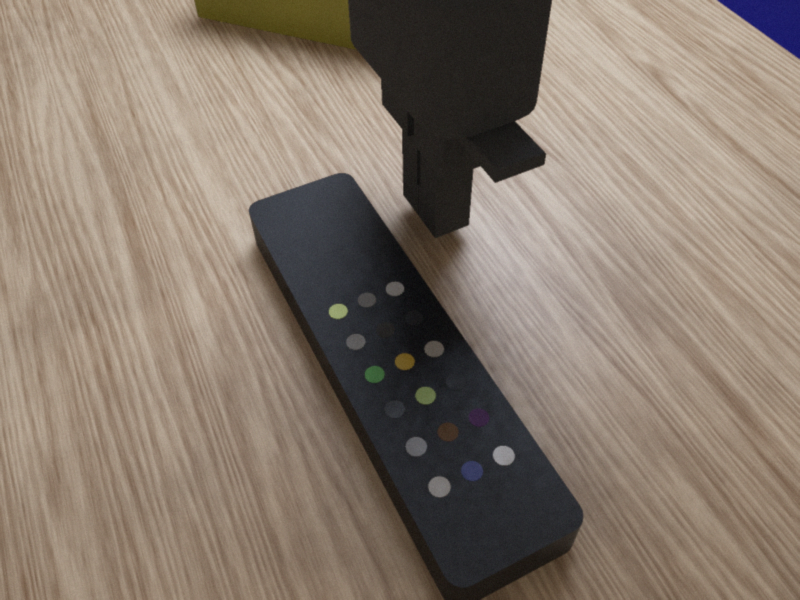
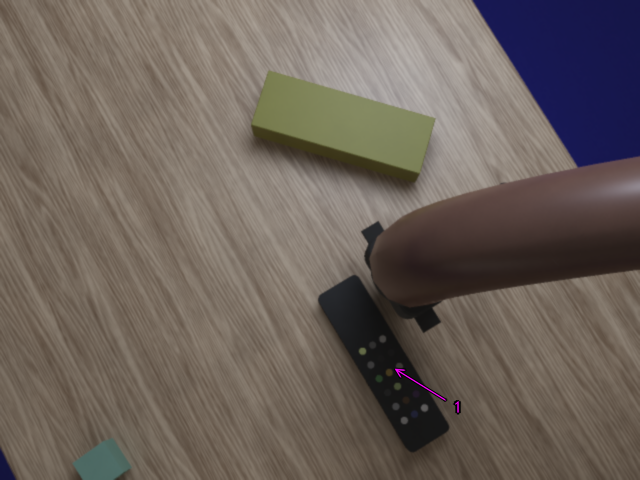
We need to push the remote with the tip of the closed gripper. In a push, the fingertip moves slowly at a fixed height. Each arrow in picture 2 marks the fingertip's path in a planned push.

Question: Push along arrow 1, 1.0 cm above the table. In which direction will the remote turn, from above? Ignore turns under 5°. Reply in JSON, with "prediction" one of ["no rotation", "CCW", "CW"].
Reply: {"prediction": "CW"}

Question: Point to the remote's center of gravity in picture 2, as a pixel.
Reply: (382, 362)
